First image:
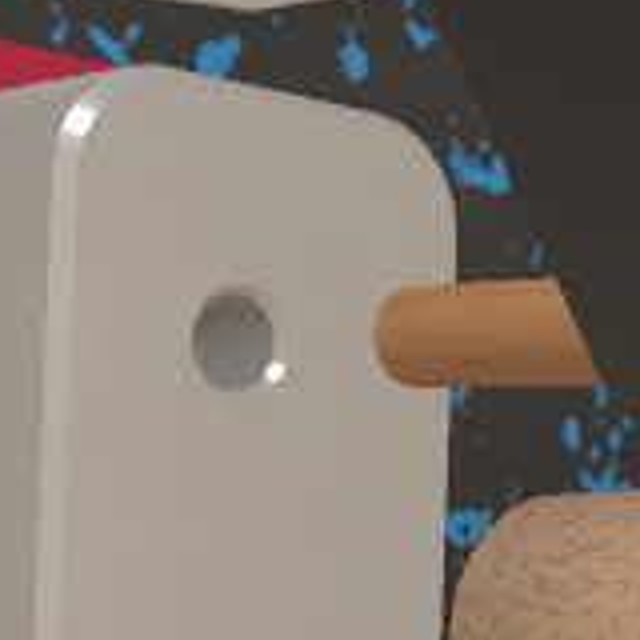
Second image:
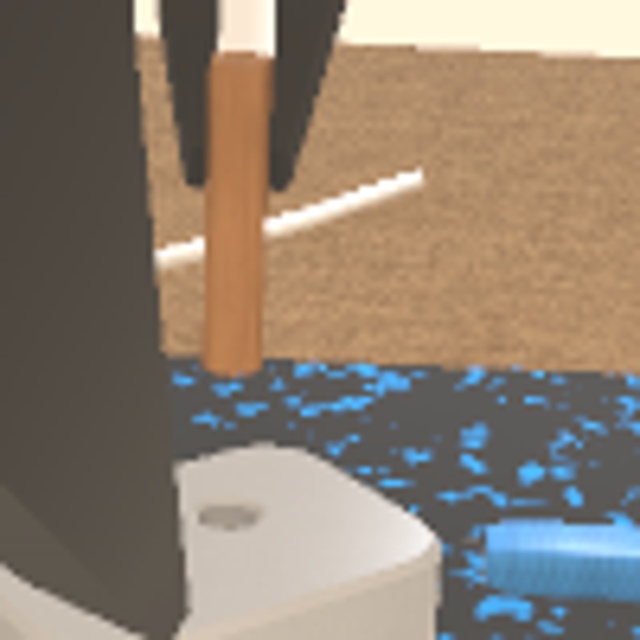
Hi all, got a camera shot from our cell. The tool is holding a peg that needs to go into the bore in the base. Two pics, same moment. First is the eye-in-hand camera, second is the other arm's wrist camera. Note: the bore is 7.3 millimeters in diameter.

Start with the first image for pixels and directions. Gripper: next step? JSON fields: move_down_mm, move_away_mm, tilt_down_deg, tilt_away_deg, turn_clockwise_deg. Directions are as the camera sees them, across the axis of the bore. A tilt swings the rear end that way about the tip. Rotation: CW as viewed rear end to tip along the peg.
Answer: {"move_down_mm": 0.0, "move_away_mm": -0.2, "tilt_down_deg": 0, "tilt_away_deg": 0, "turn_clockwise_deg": 0}

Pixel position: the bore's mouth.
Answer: [241, 342]

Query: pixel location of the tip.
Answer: [413, 337]

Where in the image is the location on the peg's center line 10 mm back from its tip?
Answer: [513, 333]

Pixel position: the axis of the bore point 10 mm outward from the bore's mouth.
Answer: [325, 339]

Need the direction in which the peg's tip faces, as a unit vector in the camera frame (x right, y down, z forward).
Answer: [-0.76, -0.04, 0.65]

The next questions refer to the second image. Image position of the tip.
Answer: [232, 364]

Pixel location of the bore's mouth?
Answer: [228, 512]

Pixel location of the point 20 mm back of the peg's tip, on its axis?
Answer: [236, 200]

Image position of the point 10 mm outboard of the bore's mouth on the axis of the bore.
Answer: [229, 437]

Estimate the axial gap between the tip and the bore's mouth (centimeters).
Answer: 1.94

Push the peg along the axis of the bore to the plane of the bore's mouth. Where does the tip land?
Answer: [228, 513]

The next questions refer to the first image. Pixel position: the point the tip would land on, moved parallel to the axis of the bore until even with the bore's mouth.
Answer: [243, 342]
